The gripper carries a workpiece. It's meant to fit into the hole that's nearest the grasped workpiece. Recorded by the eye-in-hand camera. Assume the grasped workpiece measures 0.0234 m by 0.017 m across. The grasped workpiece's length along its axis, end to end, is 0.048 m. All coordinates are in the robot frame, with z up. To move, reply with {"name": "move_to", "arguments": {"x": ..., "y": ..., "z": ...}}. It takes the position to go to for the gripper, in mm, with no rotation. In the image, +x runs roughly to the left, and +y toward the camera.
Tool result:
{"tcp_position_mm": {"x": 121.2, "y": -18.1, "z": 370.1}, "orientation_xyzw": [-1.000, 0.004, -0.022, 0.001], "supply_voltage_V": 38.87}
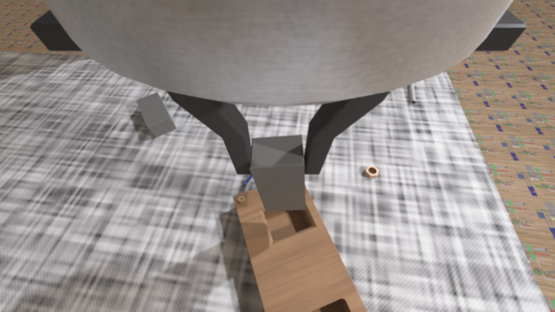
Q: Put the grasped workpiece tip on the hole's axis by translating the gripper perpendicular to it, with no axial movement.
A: {"name": "move_to", "arguments": {"x": 120.5, "y": -17.4, "z": 370.1}}

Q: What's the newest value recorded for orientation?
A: [-1.000, 0.004, -0.022, 0.001]
